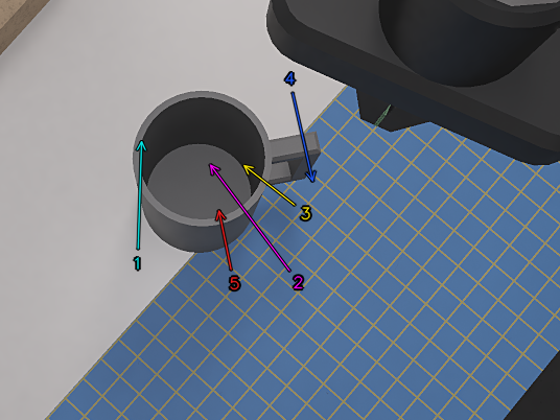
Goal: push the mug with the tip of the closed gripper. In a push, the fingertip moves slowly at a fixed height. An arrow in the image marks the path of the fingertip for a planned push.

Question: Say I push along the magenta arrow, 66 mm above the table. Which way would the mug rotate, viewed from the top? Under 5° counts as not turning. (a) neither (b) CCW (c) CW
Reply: a
